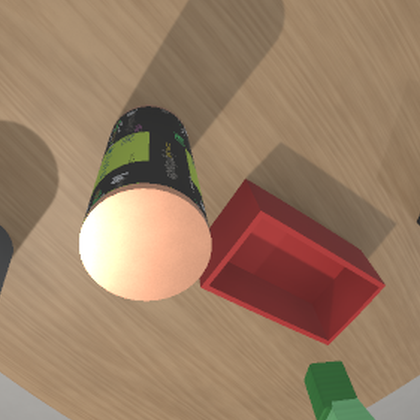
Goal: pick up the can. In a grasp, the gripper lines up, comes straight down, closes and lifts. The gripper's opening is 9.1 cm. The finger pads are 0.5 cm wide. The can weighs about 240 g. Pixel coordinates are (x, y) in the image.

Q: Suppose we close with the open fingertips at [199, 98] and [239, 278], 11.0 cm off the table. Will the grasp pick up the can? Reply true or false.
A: false
